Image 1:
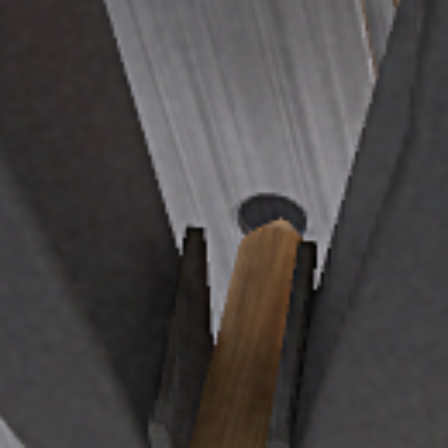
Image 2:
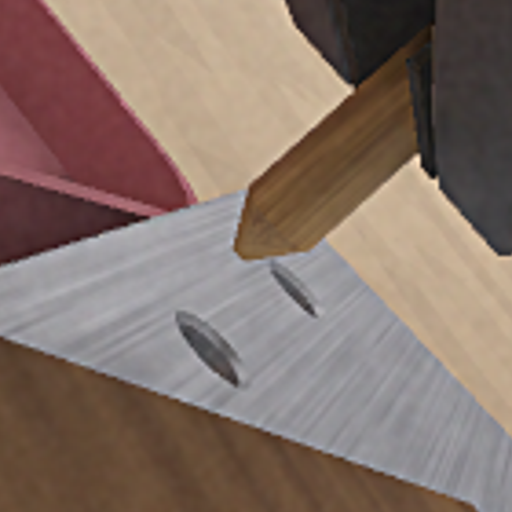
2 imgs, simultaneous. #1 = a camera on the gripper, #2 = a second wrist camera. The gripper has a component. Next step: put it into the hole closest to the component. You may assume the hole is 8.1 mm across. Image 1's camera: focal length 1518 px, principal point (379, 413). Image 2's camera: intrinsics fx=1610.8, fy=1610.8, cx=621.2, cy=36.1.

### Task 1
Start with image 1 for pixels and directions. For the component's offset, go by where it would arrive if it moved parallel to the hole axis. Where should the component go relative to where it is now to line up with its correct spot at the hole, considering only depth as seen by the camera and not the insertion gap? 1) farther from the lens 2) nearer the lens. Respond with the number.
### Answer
1

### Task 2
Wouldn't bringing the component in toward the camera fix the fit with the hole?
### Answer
No

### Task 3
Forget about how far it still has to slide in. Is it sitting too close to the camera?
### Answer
Yes

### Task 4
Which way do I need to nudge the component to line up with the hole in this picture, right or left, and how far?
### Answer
Left, 1.2 mm

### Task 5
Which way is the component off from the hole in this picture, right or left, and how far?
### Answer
Right, 1.2 mm

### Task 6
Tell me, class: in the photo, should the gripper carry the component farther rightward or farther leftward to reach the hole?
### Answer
It should carry it farther leftward.
